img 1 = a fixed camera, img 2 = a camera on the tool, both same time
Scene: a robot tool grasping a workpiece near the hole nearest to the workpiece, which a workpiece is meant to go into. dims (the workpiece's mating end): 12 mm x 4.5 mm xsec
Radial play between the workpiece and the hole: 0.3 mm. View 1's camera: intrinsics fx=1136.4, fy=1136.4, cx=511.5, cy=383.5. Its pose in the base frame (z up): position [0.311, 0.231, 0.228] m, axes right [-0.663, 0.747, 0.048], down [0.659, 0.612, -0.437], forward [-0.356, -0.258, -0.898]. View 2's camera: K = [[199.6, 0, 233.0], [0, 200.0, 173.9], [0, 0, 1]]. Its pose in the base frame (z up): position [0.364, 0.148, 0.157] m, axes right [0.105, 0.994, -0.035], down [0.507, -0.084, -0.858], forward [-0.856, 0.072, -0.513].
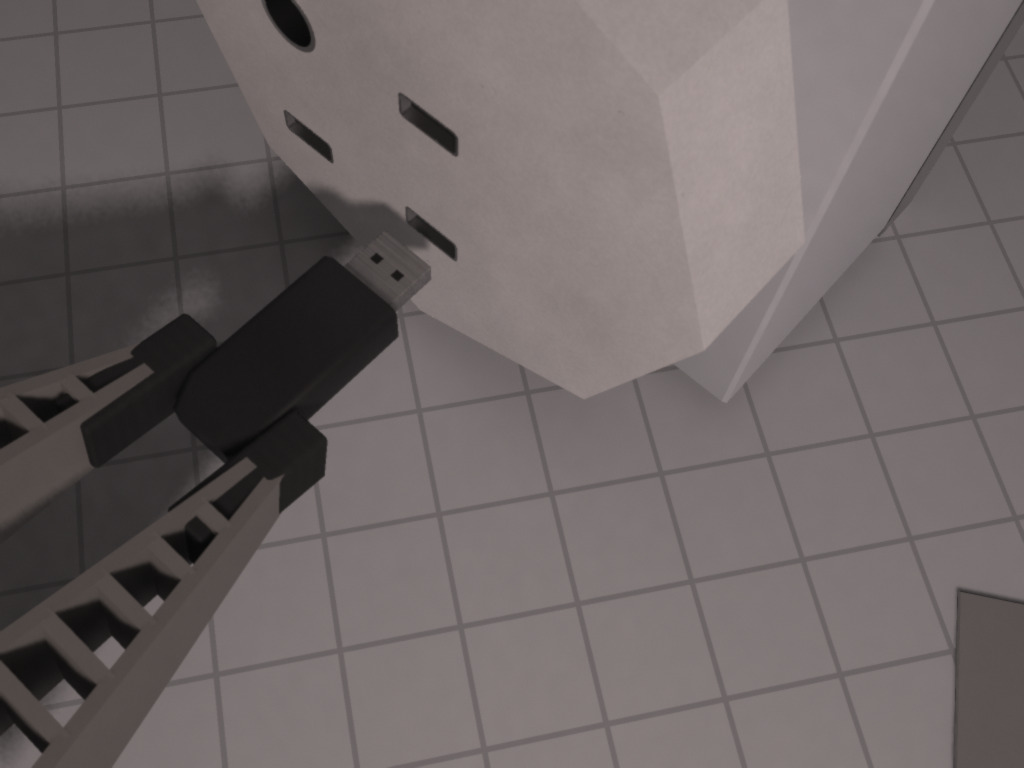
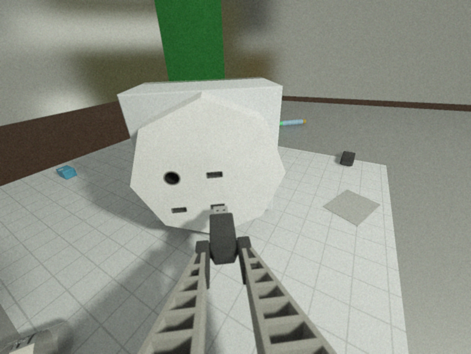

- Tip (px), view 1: (408, 254)
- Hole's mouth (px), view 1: (431, 233)
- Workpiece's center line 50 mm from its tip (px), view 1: (206, 434)
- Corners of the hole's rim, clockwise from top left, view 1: (407, 207), (455, 245), (455, 259), (408, 222)
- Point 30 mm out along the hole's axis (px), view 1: (320, 332)
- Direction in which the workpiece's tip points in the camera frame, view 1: [0.66, -0.66, 0.36]
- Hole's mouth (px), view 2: (217, 206)
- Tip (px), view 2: (220, 207)
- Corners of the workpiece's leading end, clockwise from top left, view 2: (213, 206), (227, 205), (227, 209), (213, 210)
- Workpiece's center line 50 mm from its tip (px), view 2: (224, 259)
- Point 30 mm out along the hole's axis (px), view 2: (219, 231)
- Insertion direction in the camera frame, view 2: [-0.10, -0.51, 0.86]
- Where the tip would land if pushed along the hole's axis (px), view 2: (220, 201)
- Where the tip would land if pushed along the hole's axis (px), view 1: (440, 226)
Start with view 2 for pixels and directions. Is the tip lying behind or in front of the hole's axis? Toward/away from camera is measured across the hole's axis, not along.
In front
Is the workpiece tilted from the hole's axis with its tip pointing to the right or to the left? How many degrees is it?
0°
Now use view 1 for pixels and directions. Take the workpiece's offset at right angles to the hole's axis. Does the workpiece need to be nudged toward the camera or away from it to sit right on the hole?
Away from it
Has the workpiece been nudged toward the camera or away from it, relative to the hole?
Toward it
